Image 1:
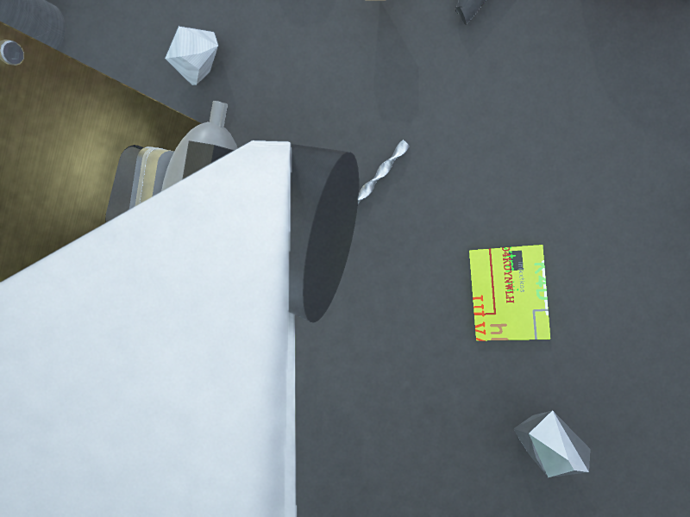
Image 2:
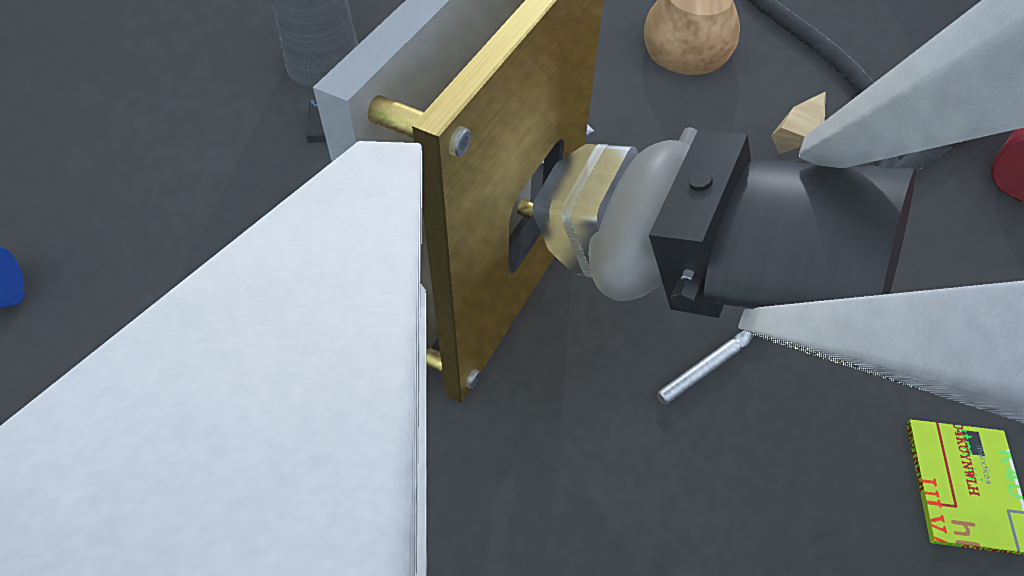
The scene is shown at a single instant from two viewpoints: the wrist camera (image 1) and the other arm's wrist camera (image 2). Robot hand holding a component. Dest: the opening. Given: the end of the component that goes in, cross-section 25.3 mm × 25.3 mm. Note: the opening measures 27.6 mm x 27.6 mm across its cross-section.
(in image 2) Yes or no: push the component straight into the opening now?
No. Swing the component's tail end 14° down in the image and 15° farther from the camera, pivoting on its tip. Roll it 5° clockwise, as seen from its tail end. Shift the component 2.0 mm down in the image and 2.4 mm closer to the camera. Then guide it straight in.

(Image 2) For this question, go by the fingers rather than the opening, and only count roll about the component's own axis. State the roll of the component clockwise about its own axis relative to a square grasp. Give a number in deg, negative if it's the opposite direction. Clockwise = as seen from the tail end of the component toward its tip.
24
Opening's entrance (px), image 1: (146, 193)
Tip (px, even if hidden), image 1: (159, 187)
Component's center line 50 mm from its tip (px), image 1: (254, 216)
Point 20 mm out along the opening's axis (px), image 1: (194, 208)
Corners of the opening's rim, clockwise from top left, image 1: (125, 143), (182, 163), (164, 234), (104, 229)
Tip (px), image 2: (555, 207)
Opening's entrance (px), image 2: (536, 207)
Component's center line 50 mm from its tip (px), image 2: (754, 229)
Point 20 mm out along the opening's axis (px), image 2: (608, 237)
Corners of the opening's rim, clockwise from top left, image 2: (564, 133), (556, 208), (509, 278), (511, 207)
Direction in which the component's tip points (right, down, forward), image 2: [-0.84, -0.15, 0.52]
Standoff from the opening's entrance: 4.0 mm
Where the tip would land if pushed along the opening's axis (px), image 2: (541, 201)
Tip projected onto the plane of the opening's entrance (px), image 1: (149, 185)

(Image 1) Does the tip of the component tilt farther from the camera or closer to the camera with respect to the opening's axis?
Farther

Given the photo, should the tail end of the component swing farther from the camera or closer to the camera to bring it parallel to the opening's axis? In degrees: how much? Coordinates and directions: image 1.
Farther, 20°

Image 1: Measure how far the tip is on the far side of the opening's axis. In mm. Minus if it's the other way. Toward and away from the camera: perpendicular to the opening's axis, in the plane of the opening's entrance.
0.4
